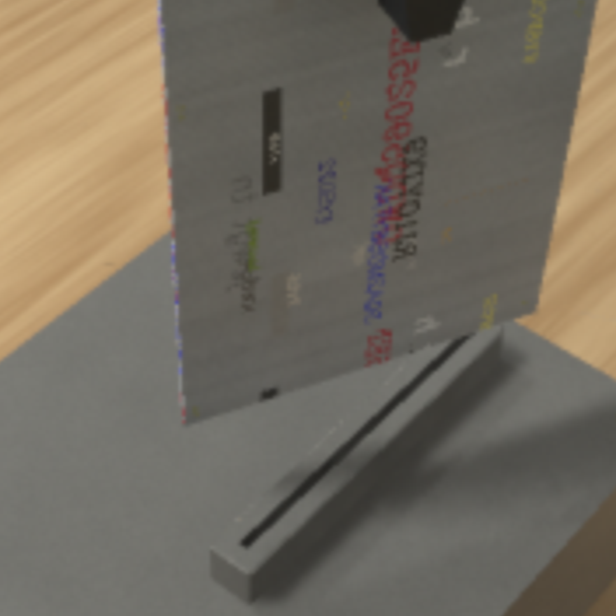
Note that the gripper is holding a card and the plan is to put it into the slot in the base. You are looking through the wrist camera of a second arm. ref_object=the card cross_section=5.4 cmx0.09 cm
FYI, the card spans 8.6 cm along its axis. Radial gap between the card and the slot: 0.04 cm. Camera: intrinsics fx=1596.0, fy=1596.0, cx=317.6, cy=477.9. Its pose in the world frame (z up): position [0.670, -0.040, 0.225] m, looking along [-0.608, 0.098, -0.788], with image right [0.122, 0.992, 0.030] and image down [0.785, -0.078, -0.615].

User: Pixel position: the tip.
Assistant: [364, 366]

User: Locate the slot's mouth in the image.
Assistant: [365, 430]

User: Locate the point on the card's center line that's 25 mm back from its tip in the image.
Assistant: [375, 233]

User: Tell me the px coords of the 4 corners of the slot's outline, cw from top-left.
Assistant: [241, 540], [468, 326], [476, 331], [250, 546]

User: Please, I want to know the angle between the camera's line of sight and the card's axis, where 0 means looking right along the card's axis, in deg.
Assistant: 42

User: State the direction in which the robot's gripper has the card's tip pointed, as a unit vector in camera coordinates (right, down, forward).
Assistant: [-0.03, 0.61, 0.79]

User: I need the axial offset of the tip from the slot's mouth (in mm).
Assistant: 14.9

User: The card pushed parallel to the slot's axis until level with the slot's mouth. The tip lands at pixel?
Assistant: [359, 434]

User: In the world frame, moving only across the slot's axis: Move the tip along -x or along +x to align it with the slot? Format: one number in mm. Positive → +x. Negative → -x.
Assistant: -0.8

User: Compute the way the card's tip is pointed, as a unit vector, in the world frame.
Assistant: [0.00, 0.00, -1.00]

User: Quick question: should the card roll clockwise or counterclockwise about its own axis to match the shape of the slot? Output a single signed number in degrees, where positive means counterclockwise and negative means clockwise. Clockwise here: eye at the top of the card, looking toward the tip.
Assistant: 26

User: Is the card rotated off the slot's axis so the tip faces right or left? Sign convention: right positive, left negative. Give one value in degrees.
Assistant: 0

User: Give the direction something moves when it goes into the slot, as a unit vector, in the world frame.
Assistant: [0.00, 0.00, -1.00]
